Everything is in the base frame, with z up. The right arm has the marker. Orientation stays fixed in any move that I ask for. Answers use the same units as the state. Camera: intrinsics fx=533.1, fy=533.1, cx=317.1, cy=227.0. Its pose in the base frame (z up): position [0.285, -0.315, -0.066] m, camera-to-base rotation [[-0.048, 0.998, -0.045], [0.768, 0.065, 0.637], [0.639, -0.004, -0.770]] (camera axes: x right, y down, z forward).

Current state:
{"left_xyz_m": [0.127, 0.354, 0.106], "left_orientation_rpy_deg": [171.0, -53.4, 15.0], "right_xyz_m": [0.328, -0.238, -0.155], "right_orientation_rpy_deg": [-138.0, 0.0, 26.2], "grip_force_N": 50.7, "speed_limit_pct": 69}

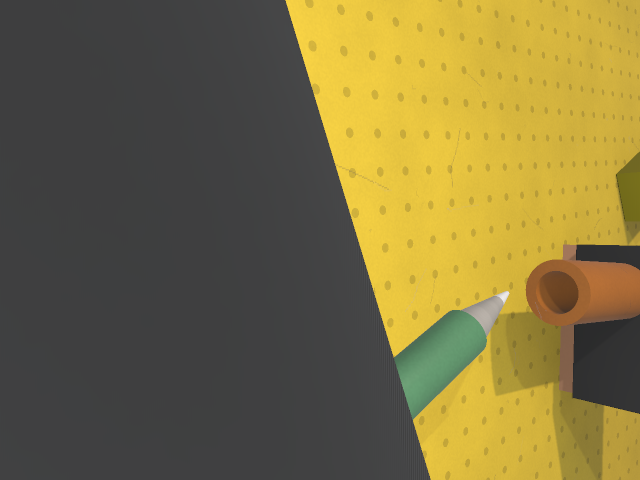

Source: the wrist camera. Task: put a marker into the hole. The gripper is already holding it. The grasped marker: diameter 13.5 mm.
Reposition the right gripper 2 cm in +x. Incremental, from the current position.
[0.020, 0.000, 0.000]
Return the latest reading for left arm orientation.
[171.0, -53.4, 15.0]
